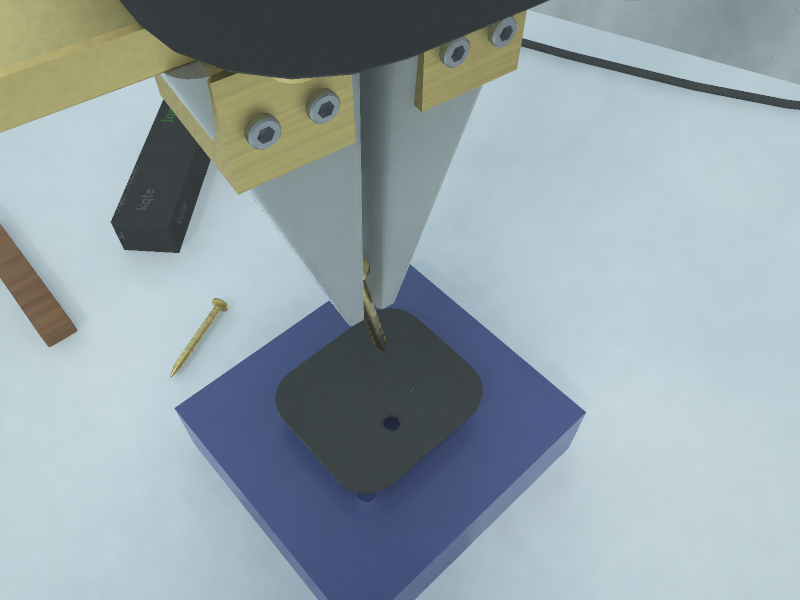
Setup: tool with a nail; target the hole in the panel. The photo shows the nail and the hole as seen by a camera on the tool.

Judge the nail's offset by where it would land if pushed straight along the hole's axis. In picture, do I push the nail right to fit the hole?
Yes
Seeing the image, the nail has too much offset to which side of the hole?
The left
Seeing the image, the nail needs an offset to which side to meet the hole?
The right
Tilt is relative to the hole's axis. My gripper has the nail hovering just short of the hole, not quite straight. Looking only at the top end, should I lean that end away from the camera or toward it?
Away from the camera.
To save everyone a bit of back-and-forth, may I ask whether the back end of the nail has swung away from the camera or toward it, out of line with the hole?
Toward
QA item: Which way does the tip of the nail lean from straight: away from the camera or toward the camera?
The tip leans 2° away from the camera.
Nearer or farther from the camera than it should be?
farther
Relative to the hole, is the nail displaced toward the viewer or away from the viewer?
Away from the viewer
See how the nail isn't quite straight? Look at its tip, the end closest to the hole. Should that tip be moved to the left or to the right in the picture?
Left
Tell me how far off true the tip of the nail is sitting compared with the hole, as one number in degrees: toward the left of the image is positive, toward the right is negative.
-10°
